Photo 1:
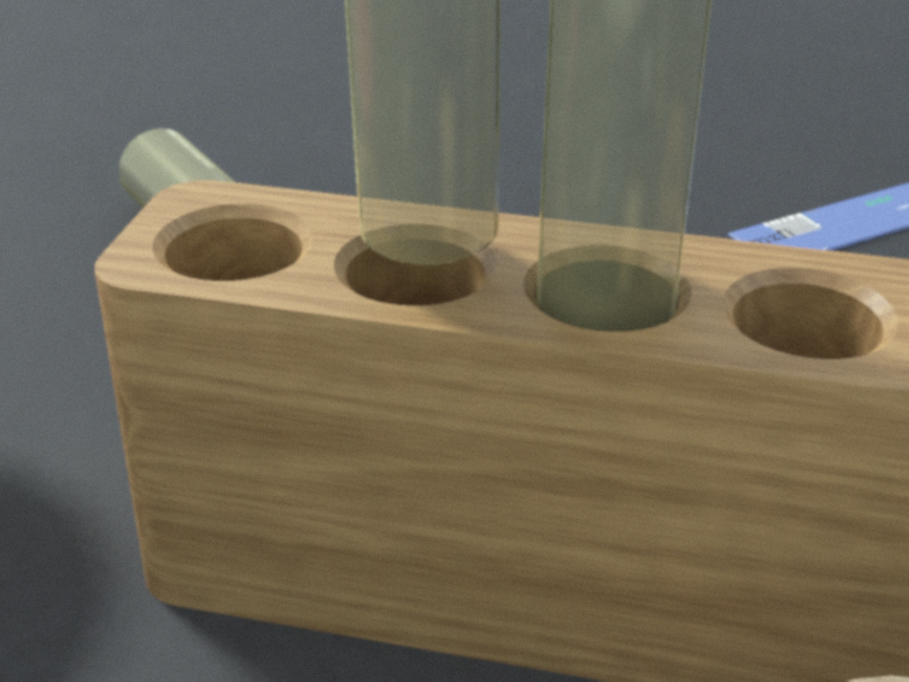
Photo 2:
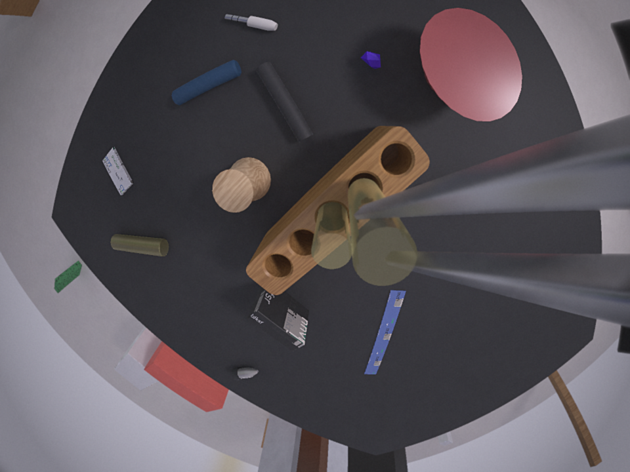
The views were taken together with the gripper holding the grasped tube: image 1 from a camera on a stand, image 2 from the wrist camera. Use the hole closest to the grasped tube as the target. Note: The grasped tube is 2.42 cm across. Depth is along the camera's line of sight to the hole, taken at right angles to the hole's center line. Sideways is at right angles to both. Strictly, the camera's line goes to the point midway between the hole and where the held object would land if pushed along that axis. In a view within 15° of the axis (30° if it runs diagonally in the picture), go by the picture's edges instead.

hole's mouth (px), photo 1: (415, 262)
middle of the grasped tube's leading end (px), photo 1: (429, 231)
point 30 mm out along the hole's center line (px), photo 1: (413, 104)
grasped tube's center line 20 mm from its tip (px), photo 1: (426, 127)
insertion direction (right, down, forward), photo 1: [-0.01, 0.83, 0.55]
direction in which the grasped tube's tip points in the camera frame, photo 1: [0.01, 0.81, 0.59]
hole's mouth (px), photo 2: (364, 189)
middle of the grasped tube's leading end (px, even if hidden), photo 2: (363, 194)
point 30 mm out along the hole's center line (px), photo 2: (369, 200)
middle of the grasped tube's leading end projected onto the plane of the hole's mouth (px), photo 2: (363, 192)
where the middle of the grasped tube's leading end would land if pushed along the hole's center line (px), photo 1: (429, 261)
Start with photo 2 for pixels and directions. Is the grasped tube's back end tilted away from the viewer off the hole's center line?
no
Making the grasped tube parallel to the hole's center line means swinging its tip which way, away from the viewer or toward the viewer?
toward
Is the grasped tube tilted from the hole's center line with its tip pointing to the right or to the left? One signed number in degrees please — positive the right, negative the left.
+0.5
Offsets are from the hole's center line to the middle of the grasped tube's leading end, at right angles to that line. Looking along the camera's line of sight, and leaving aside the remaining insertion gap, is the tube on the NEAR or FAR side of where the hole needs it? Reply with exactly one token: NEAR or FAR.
FAR
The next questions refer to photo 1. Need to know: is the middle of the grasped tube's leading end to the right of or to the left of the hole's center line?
right
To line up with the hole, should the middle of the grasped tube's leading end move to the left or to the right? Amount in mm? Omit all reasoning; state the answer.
3 mm left
